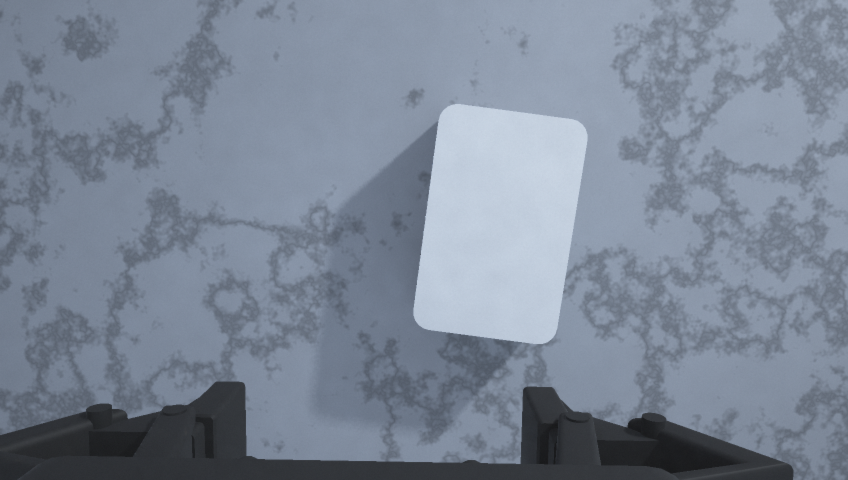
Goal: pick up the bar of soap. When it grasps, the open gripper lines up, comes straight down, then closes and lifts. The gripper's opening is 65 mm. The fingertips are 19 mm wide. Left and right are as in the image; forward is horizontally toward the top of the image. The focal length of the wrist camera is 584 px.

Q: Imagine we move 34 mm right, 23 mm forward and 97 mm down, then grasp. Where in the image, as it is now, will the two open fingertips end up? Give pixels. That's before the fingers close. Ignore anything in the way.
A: (405, 266) and (569, 268)

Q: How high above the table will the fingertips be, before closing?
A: 16 mm

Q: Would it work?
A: Yes.

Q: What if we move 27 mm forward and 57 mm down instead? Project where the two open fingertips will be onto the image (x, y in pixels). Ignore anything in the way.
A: (298, 274) and (495, 277)

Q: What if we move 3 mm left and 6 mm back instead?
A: (234, 450) and (507, 455)
